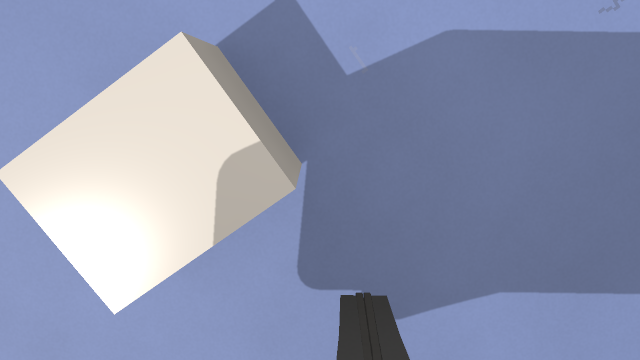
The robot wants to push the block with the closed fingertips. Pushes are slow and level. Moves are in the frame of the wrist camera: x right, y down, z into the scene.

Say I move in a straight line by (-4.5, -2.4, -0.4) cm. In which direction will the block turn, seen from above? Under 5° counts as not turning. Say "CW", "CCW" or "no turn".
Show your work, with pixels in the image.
The push goes from (361, 320) to (154, 216).
In the image, it goes mostly left.
The center of mass is at (171, 167). Projected to the push's height, it's at (178, 163).
The push's line passes below the center of mass.
Pushing left, below the center of mass, turns it clockwise.
Answer: CW

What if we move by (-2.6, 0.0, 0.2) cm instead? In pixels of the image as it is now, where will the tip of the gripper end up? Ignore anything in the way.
(246, 317)
